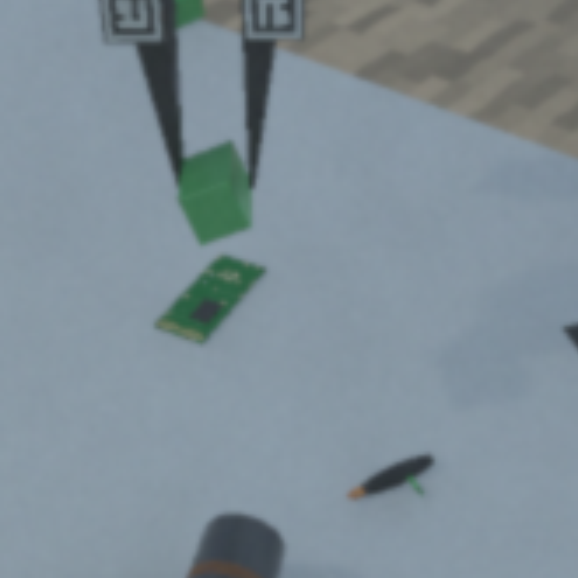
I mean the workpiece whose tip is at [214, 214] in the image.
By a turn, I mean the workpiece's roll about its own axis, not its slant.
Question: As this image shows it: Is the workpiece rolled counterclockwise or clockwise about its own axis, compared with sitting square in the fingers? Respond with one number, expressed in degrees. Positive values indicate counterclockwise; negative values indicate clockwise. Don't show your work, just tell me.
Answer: 21
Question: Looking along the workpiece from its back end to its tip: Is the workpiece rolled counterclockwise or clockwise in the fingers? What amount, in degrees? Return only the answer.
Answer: clockwise, 21 degrees
